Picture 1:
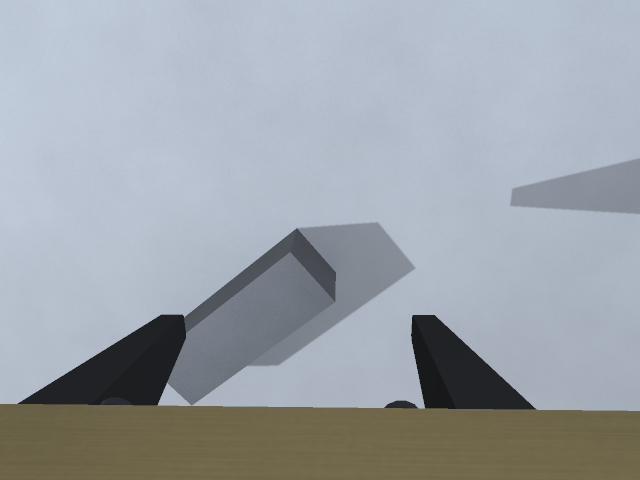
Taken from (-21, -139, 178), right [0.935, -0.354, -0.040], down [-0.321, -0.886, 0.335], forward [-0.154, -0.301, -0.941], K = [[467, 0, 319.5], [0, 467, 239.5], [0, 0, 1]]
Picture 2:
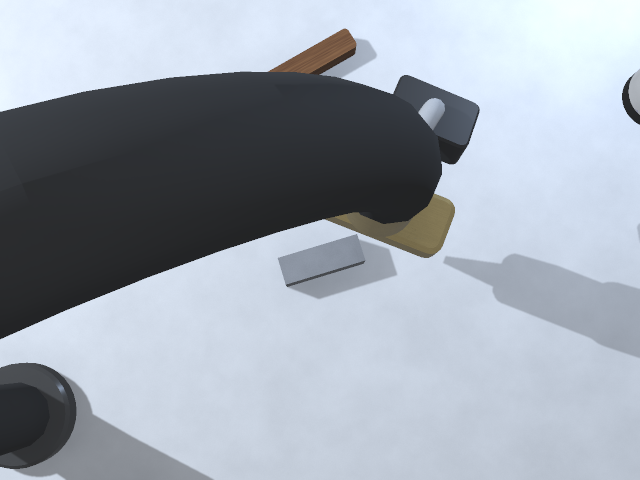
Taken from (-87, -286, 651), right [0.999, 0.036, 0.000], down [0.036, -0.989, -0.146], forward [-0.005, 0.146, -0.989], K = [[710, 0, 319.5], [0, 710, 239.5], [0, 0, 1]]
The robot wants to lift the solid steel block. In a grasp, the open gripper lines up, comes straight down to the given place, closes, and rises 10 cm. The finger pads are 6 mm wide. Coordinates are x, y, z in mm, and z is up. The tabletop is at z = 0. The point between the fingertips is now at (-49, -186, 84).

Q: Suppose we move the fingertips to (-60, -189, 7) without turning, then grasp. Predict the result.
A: It slips out as the fingers close.

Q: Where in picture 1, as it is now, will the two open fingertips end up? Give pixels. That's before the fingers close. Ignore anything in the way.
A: (222, 240) and (355, 239)

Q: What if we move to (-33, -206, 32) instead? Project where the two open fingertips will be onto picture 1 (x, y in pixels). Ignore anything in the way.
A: (298, 283) and (451, 283)

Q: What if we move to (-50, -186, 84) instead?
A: (178, 327) and (404, 328)

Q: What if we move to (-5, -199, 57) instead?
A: (373, 268) and (563, 268)

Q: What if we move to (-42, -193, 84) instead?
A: (224, 341) and (450, 342)
